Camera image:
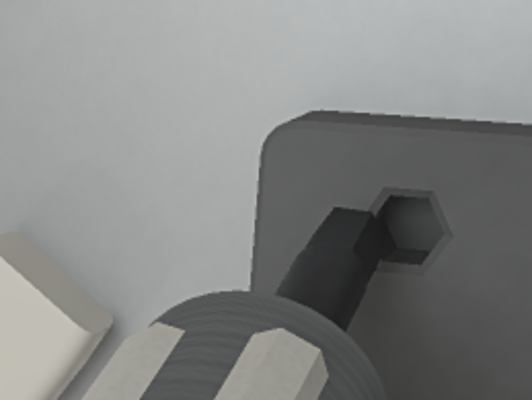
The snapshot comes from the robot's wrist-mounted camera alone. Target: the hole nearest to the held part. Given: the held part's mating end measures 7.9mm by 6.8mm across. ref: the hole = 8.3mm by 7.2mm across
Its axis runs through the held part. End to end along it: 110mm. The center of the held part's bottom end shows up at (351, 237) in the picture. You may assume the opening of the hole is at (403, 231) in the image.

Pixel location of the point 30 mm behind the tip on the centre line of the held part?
(276, 372)
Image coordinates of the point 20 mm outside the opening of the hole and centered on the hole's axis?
(365, 266)
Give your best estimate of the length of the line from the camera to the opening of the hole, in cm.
18.0 cm
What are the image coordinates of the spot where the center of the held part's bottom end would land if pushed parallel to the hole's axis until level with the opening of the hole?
(362, 228)
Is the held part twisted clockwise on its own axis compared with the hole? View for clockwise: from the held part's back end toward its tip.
Yes
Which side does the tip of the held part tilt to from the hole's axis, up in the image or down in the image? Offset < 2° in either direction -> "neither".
Up
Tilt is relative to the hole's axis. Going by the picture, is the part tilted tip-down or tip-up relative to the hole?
tip-up
